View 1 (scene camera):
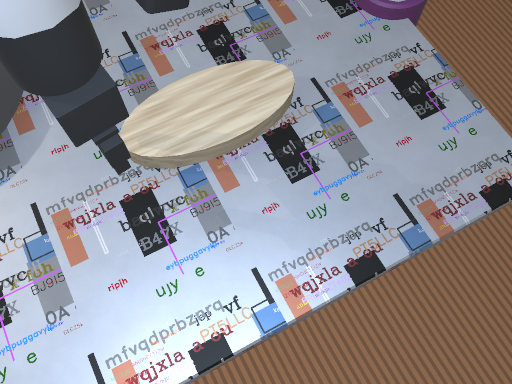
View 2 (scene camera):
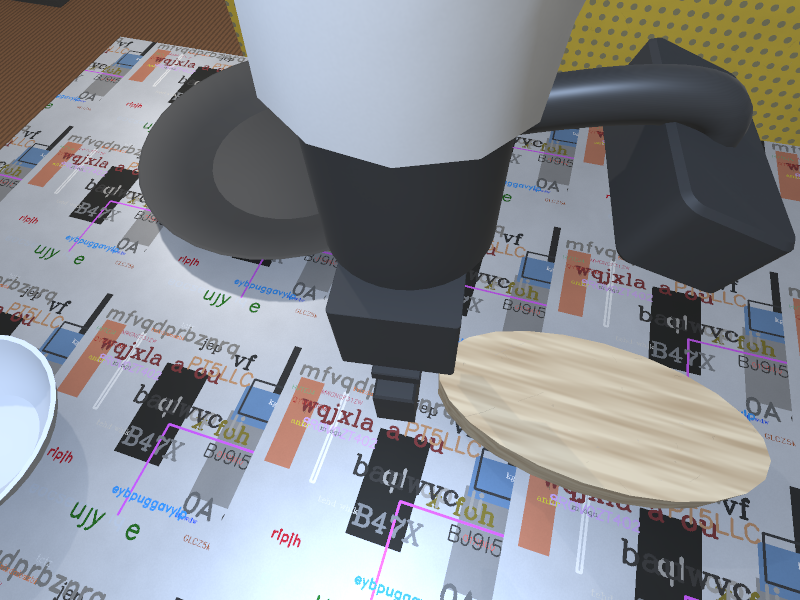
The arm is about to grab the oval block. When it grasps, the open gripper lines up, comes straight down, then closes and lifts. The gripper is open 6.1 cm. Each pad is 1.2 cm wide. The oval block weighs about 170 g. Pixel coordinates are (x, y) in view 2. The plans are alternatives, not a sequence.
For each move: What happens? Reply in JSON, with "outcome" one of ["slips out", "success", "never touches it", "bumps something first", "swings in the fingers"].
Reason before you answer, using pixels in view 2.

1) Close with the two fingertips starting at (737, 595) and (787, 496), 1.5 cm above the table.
Way in: clear.
Between the pads: nothing. They close 0.9 cm to the side of it.
Answer: {"outcome": "never touches it"}

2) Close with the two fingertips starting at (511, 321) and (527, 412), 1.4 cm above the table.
Way in: a finger hits the oval block at (520, 408).
Answer: {"outcome": "bumps something first"}
